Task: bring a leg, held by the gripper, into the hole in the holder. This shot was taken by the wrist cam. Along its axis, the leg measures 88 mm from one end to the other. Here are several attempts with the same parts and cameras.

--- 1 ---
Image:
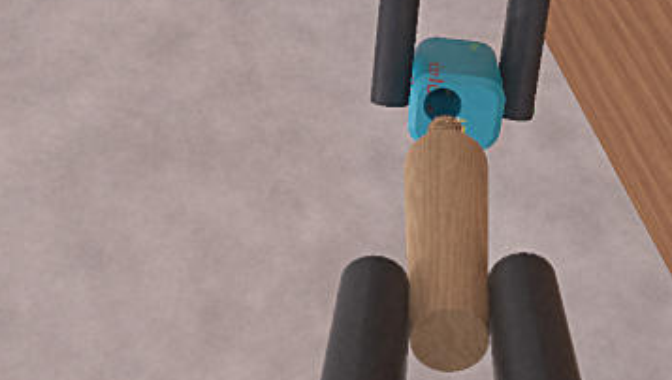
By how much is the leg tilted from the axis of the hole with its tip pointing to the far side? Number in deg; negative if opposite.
0
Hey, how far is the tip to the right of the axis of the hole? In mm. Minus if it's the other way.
0.6

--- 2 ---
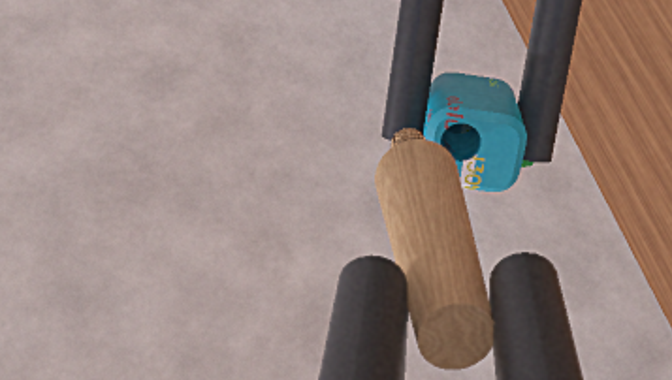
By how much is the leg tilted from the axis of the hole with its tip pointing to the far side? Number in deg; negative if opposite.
-1
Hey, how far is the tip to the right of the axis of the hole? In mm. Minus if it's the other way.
-14.2

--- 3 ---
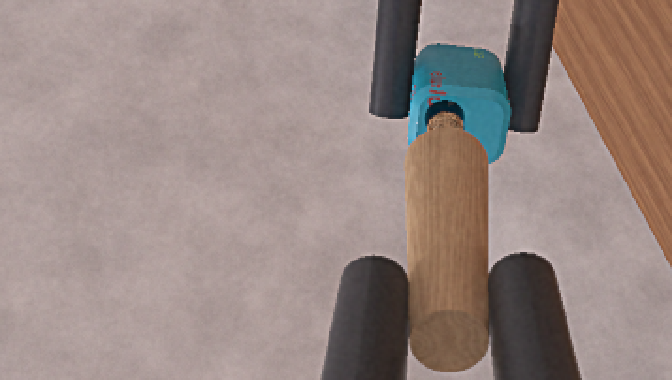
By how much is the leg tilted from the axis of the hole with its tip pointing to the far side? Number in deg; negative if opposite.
0
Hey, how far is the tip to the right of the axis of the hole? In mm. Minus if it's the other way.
0.1
